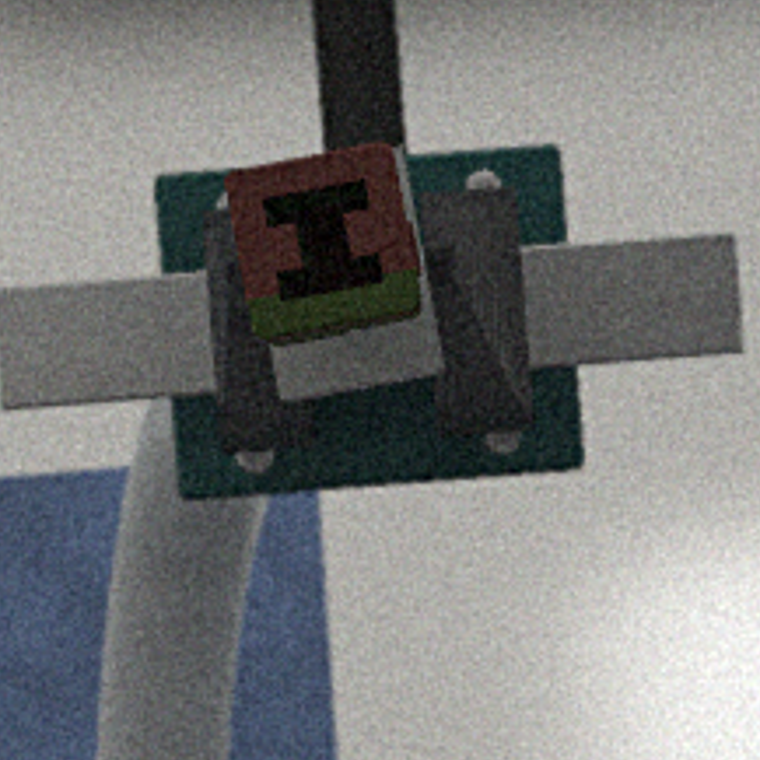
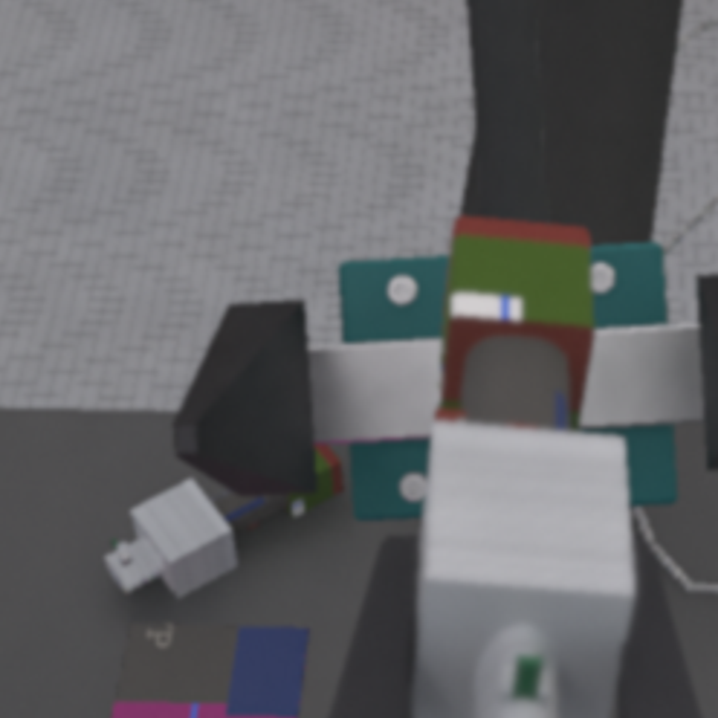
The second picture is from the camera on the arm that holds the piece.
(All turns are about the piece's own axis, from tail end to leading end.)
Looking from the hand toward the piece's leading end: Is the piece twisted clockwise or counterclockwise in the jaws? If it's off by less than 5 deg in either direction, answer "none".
Clockwise

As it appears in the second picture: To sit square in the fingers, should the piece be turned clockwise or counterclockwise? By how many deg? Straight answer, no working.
Counterclockwise, 6.4 deg

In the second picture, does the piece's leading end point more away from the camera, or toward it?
Away

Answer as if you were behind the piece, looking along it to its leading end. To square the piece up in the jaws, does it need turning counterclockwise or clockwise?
Counterclockwise
